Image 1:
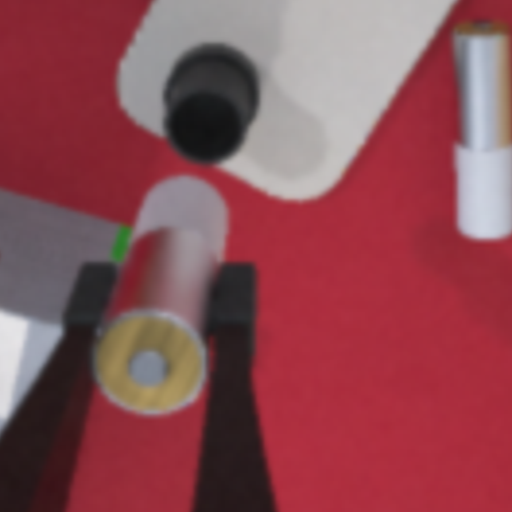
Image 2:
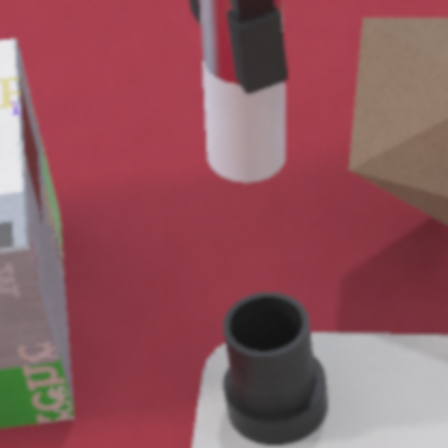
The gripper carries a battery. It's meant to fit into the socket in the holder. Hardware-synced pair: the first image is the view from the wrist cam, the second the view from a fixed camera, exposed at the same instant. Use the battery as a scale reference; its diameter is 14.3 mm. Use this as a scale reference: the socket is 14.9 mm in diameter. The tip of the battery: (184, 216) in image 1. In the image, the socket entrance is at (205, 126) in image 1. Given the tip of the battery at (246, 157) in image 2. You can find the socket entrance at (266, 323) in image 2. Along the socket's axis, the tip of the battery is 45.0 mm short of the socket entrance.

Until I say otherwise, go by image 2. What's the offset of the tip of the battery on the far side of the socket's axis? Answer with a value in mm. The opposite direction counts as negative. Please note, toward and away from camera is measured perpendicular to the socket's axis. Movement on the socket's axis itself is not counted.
+0.3
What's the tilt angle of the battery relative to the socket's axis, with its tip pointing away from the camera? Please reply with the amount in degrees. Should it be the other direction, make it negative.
-1
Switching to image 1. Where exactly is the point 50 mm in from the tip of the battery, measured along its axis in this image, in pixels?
(148, 365)
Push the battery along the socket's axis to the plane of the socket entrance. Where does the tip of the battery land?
(205, 122)
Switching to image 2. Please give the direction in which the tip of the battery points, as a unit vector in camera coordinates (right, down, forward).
[-0.07, 0.58, 0.82]
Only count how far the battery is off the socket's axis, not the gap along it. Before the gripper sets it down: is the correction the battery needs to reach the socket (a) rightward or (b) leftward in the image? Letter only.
b
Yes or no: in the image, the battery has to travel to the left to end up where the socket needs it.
Yes
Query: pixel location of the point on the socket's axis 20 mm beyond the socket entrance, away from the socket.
(255, 254)
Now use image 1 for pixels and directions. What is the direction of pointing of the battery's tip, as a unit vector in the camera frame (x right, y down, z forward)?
[0.01, -0.45, 0.89]
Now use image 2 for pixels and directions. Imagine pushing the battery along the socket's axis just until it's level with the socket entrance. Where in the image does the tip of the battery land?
(270, 322)
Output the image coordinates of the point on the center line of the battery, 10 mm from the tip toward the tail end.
(245, 115)
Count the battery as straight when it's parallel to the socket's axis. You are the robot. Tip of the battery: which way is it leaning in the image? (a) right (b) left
b
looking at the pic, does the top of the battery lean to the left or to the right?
right
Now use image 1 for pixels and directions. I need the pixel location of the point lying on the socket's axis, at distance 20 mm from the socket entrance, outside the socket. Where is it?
(197, 163)
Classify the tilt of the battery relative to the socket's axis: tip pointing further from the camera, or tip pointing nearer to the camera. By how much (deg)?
Further, 5°
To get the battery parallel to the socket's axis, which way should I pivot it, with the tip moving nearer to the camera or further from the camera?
Nearer
